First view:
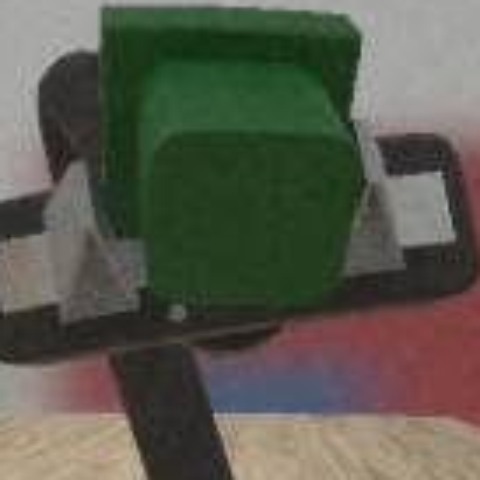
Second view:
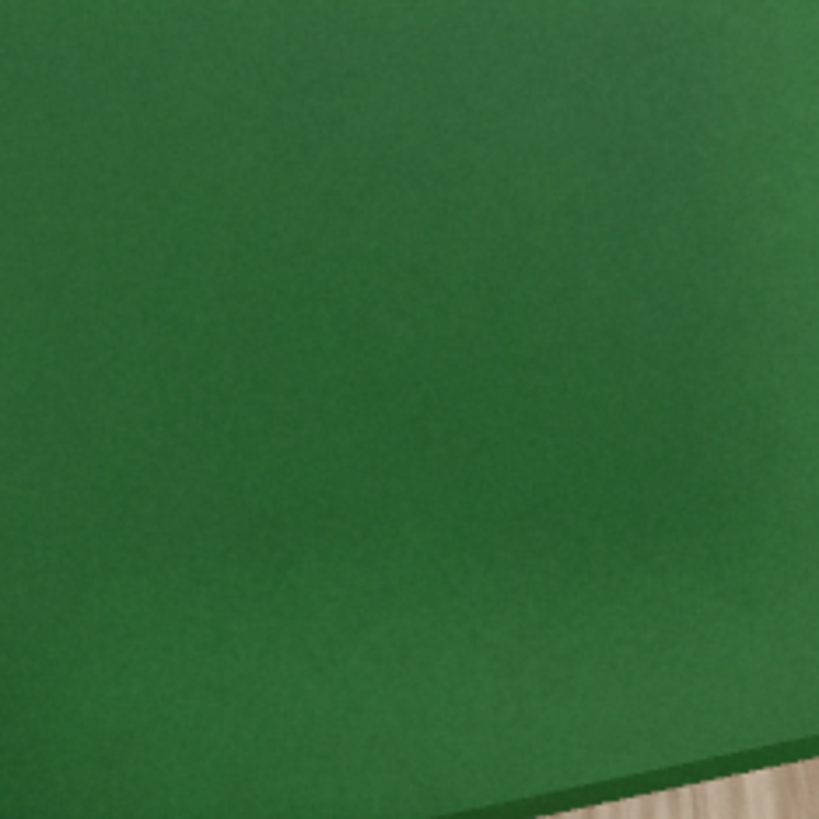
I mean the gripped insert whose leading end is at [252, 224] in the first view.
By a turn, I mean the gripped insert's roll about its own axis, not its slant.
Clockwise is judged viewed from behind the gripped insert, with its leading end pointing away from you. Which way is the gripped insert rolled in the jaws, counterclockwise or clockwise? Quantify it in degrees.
Counterclockwise, 11.9°
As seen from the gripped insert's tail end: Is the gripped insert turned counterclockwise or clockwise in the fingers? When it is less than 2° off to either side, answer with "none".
Counterclockwise
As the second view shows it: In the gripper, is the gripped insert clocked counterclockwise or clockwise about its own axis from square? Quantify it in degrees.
Counterclockwise, 11.9°
